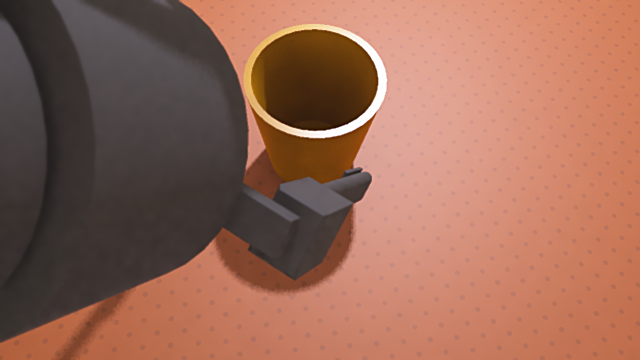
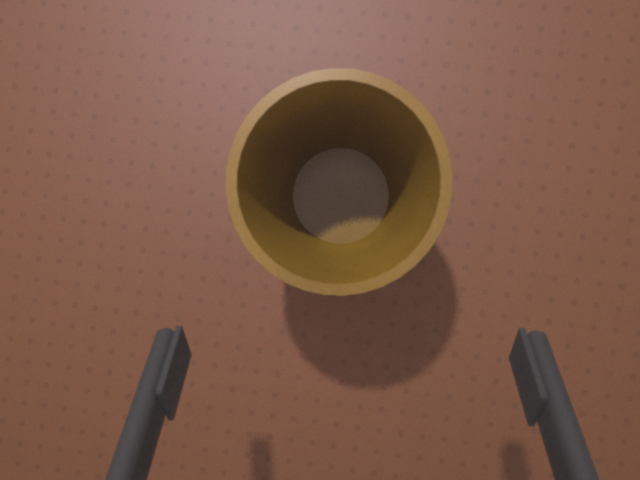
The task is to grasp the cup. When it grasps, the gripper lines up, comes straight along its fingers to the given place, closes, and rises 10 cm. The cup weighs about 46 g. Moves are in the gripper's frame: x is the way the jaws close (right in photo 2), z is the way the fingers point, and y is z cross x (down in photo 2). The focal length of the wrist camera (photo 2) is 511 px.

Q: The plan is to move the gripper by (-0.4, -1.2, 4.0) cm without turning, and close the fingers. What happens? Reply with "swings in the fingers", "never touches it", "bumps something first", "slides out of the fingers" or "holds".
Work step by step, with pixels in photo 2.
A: Open fingertips: (195, 218) and (476, 216)
Their height above the table: 6.1 cm
Way in: clear.
The fingers overlap it by 1.7 cm from their tips.
Width at the pads: 6.5 cm
Once gripped, the pads press on it about 5° from head-on.
Weight: about 46 g
Center of mass: (339, 191)
The pads can hold that.
Answer: holds

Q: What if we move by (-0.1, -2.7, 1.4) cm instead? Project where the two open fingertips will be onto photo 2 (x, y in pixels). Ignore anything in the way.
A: (176, 234) and (518, 233)

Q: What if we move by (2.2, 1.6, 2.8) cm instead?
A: (278, 302) and (549, 303)
